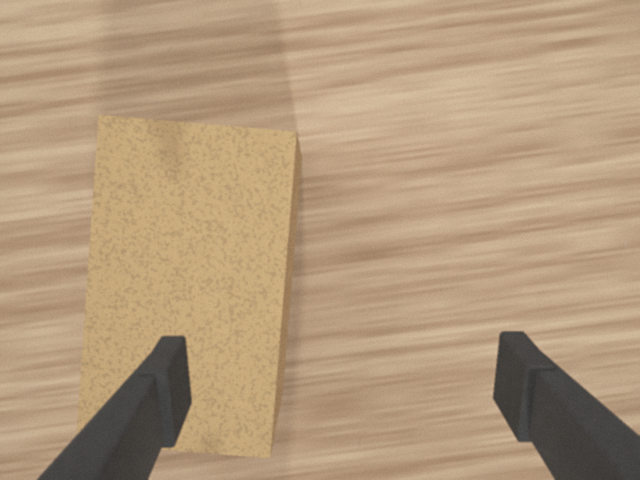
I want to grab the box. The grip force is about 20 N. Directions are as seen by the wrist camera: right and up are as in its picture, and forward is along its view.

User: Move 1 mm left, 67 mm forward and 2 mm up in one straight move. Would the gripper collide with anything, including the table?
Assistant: Yes
